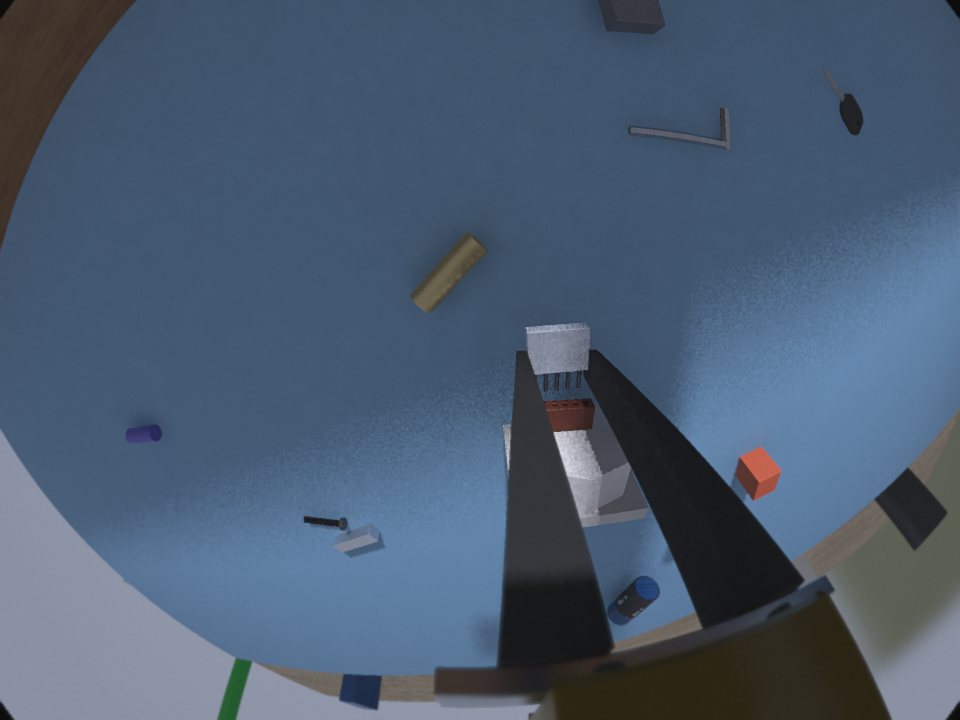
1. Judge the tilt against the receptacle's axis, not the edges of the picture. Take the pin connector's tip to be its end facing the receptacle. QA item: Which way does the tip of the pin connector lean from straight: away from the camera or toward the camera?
The tip leans 2° away from the camera.

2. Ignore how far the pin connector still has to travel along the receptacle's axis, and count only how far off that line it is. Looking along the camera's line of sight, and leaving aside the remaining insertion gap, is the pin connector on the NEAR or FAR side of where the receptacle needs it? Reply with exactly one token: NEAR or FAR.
NEAR

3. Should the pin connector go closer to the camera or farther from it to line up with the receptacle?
Farther

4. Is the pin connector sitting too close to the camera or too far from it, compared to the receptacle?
Too close

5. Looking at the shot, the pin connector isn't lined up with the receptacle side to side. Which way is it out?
Left

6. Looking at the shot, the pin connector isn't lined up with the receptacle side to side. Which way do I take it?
Right

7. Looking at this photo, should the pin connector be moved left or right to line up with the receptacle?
It should be moved right.

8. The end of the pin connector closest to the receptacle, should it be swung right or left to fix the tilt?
It should be swung left.

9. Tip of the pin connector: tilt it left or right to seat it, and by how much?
Left by 2°
